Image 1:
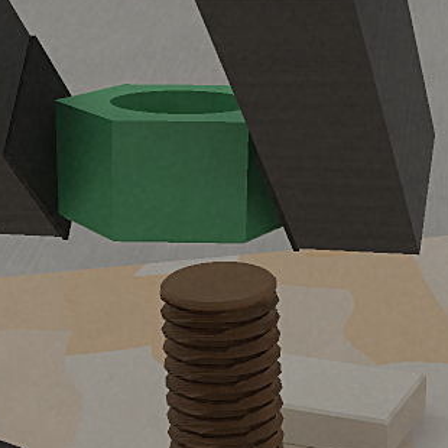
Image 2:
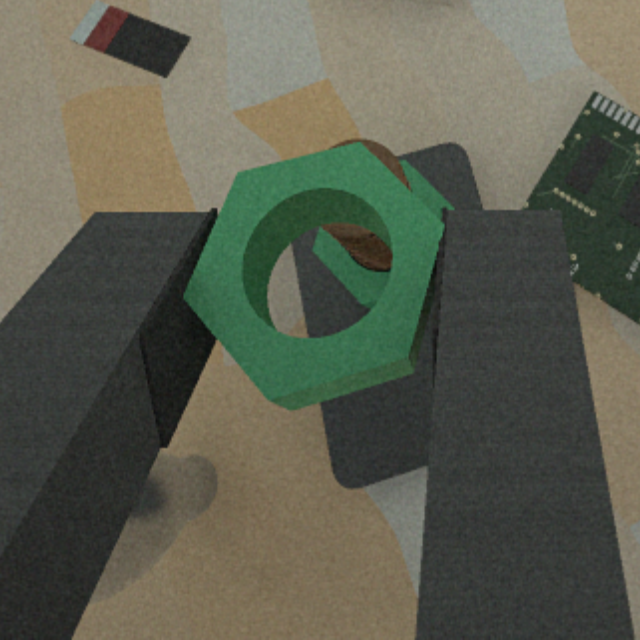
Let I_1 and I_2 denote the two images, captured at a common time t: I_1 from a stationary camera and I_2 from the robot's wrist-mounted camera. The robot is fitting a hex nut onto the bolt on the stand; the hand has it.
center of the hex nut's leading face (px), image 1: (180, 216)
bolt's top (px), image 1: (218, 281)
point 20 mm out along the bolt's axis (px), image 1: (210, 133)
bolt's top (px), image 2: (355, 185)
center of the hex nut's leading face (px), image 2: (334, 286)
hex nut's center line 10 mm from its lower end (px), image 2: (322, 267)
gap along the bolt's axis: 14.8 mm
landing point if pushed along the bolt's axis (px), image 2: (352, 297)
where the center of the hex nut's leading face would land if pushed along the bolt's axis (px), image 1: (187, 330)
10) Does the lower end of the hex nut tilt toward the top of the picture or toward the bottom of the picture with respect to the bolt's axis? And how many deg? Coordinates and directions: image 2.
7 deg down
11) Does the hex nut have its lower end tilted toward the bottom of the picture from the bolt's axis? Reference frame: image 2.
yes
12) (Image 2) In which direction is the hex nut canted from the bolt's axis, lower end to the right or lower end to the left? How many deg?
2 deg left
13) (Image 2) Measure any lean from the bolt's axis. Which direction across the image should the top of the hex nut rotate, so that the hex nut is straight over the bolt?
Left
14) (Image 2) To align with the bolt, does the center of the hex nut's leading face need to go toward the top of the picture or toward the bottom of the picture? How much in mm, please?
16.5 mm up
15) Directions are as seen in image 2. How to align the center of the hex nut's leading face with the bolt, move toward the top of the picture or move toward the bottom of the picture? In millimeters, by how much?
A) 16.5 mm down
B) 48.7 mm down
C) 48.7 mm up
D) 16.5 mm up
D
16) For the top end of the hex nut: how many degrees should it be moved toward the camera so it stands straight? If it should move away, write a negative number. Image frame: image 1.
+6°
